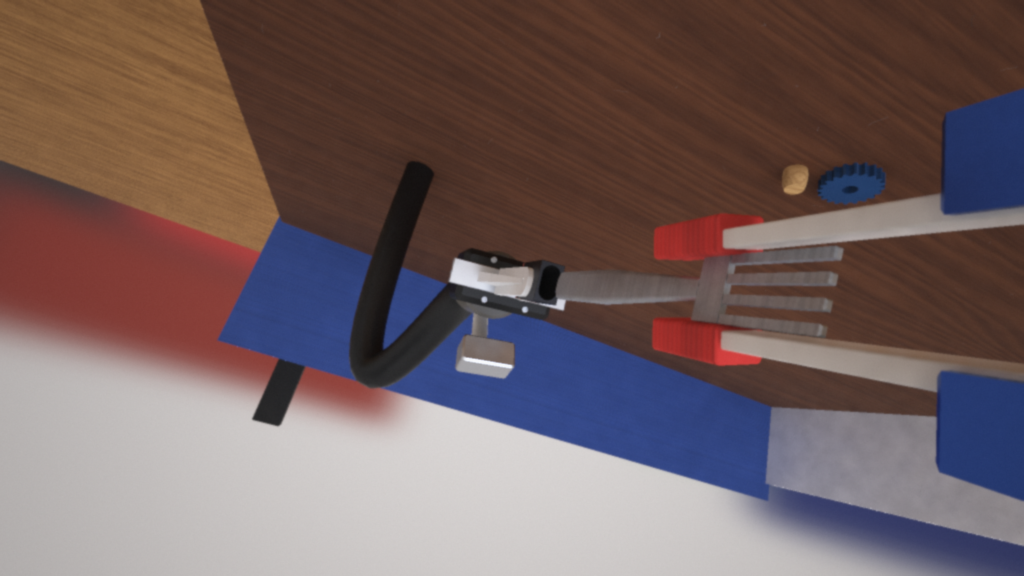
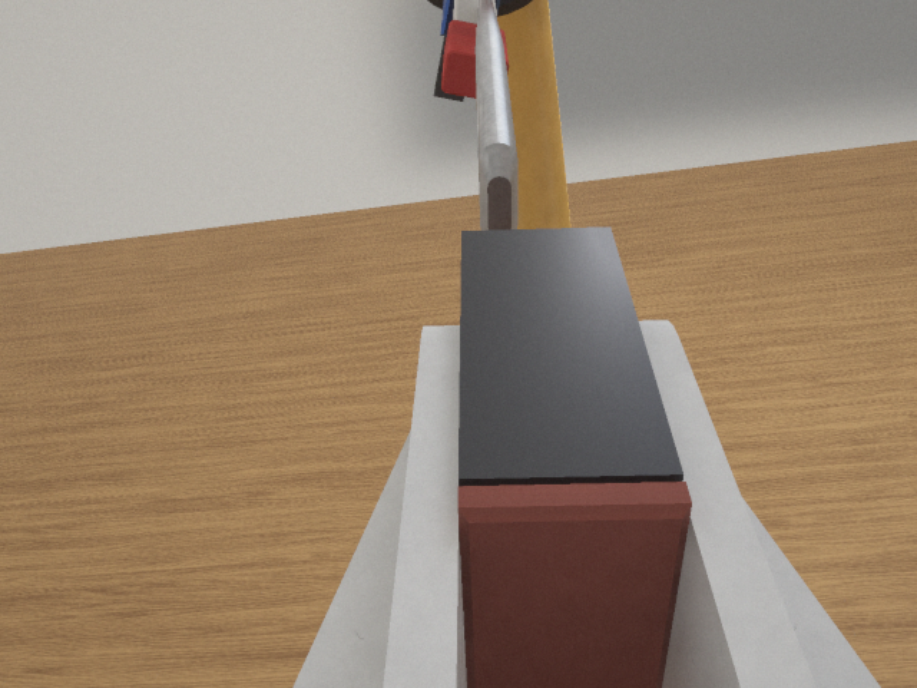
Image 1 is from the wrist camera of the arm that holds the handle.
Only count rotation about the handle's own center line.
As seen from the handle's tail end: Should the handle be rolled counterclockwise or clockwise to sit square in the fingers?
counterclockwise
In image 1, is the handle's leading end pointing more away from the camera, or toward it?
away
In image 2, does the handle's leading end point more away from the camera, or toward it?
toward
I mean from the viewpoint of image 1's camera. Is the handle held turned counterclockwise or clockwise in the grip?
clockwise
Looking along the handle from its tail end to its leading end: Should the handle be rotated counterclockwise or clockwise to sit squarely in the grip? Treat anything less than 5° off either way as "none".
counterclockwise
